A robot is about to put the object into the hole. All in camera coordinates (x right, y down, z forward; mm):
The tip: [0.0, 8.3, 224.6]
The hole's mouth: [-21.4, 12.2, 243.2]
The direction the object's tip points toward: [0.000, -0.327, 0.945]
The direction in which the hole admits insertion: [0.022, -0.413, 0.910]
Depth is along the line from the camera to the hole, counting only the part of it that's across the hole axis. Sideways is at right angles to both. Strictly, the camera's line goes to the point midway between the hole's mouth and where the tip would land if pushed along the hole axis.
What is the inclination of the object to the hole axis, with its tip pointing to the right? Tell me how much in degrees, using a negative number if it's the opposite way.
0
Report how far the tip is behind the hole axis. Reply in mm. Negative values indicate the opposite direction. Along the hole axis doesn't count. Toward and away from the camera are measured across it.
-14.2
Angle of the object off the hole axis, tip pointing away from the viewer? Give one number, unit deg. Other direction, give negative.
5
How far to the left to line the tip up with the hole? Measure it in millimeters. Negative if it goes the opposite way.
19.9
